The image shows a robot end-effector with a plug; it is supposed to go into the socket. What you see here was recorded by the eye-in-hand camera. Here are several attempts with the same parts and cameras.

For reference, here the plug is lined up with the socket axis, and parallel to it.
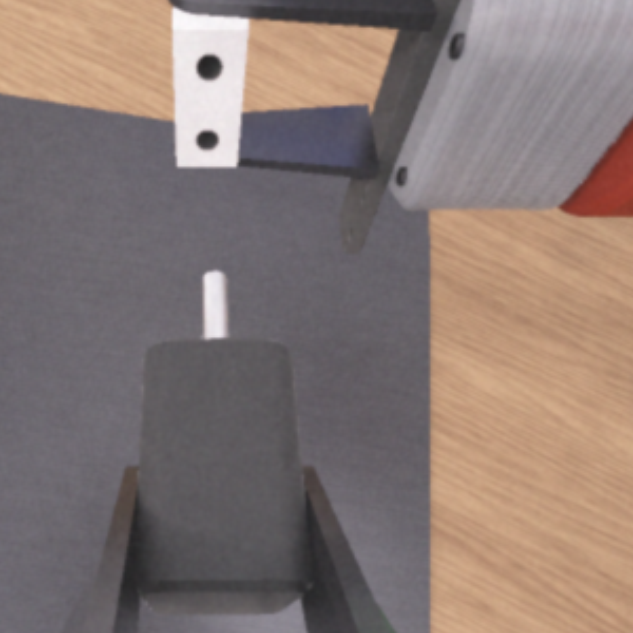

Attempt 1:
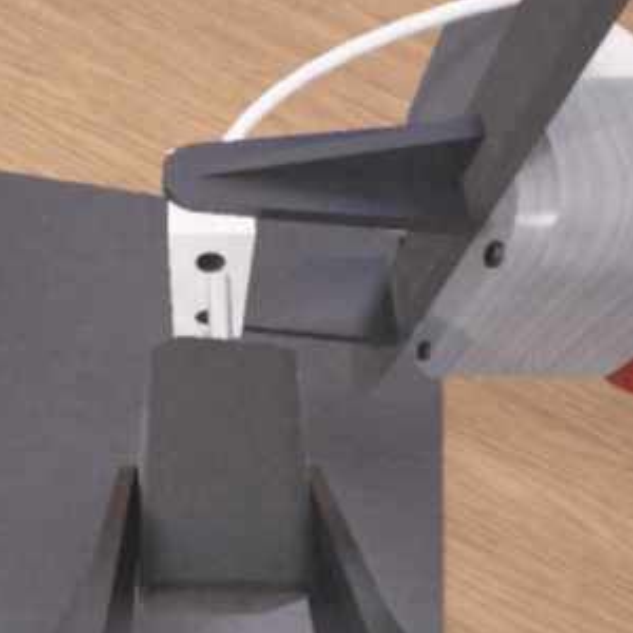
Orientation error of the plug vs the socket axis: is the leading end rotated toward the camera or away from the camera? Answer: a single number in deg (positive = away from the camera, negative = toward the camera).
0
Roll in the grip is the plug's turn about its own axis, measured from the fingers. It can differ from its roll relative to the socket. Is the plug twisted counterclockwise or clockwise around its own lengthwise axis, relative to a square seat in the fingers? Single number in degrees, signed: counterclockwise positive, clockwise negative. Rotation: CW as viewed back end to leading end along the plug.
-8
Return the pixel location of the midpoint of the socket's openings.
[209, 292]
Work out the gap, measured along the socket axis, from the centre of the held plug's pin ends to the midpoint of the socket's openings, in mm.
8.8 mm

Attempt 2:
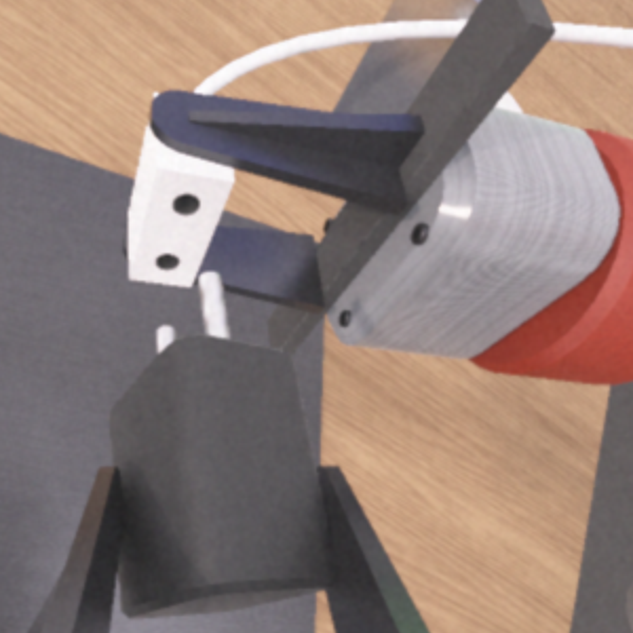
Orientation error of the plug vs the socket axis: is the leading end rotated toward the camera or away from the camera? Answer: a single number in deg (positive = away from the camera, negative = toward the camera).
-1
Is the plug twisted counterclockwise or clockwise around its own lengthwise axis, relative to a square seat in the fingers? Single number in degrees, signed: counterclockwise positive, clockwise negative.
-29
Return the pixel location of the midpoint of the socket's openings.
[176, 235]
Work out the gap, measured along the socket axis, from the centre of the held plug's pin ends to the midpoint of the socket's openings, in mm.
26.3 mm

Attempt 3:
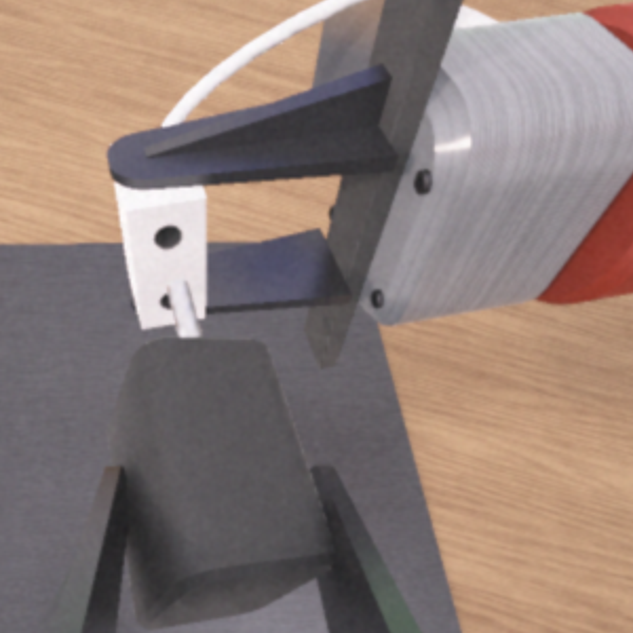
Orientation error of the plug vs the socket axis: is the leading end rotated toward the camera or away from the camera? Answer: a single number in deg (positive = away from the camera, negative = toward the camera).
-3
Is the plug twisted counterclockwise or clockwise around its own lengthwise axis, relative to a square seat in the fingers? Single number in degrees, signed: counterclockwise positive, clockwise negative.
-18
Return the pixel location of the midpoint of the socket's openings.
[170, 271]
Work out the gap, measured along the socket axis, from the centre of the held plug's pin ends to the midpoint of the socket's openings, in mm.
16.7 mm

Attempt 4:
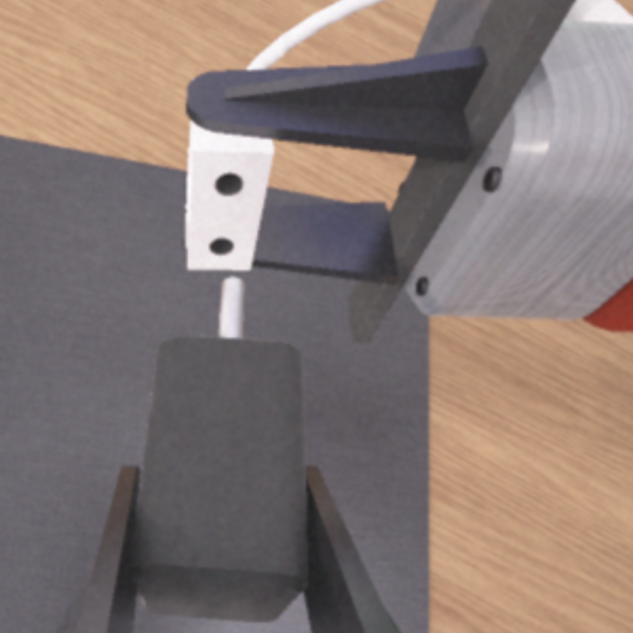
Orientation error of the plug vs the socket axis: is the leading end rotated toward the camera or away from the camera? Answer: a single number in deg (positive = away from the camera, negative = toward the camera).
4
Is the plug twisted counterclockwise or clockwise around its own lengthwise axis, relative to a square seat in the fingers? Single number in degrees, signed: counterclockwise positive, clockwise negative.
0
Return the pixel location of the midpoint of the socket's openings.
[224, 217]
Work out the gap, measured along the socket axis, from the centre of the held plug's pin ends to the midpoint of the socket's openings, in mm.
29.3 mm

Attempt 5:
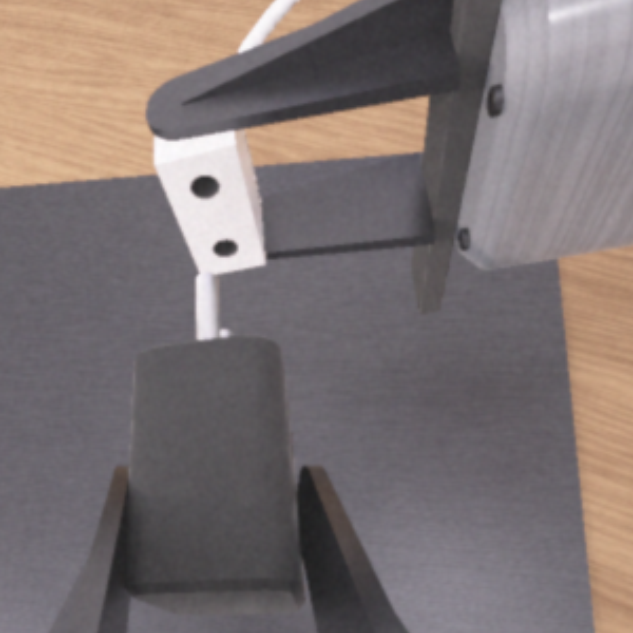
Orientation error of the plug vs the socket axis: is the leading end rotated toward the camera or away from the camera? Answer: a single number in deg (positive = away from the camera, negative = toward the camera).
0
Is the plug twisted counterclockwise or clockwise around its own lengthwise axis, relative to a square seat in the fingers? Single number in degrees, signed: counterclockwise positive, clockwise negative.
12
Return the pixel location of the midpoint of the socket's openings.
[215, 220]
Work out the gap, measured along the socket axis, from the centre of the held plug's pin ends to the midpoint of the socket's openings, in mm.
25.7 mm

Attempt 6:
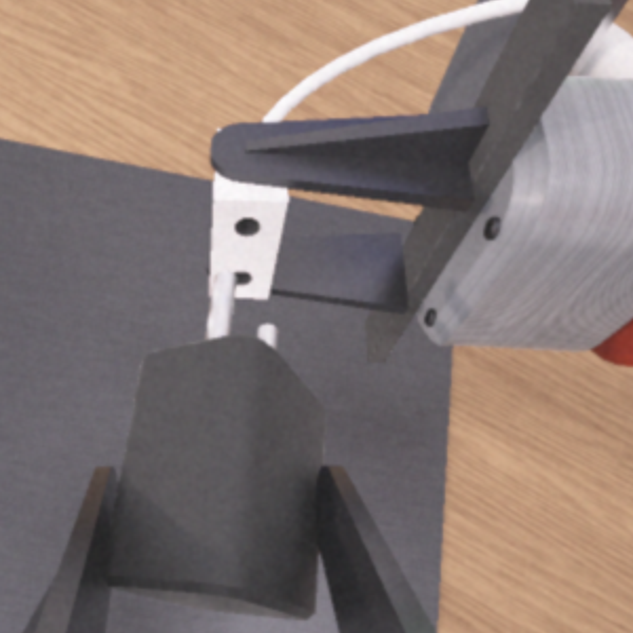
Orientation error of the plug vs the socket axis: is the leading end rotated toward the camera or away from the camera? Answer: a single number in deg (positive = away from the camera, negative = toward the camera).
-1
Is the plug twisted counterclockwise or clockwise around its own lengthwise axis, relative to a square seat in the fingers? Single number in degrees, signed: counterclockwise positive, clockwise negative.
32
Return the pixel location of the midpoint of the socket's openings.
[243, 254]
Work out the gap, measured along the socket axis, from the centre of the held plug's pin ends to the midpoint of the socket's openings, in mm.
29.4 mm

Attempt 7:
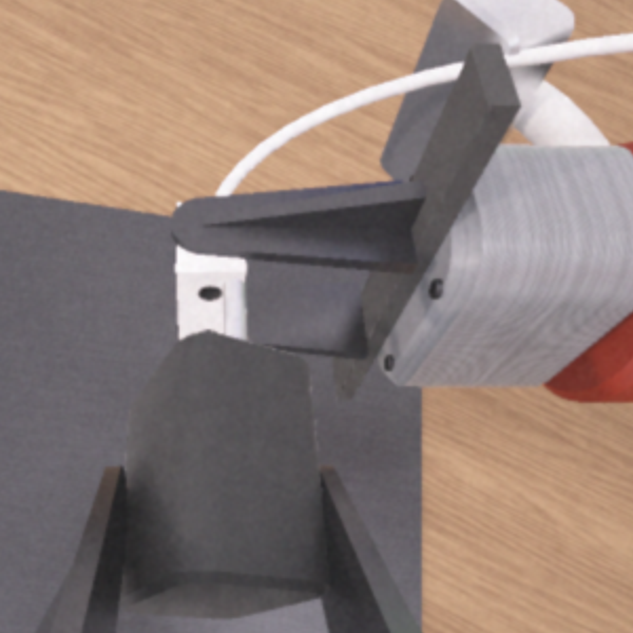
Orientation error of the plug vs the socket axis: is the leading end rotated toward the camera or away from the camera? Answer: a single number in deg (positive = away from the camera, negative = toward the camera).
2
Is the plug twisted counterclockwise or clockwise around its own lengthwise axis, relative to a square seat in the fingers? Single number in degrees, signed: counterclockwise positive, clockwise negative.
-24
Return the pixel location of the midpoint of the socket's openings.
[209, 316]
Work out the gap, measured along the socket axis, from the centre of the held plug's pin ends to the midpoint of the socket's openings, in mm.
19.7 mm
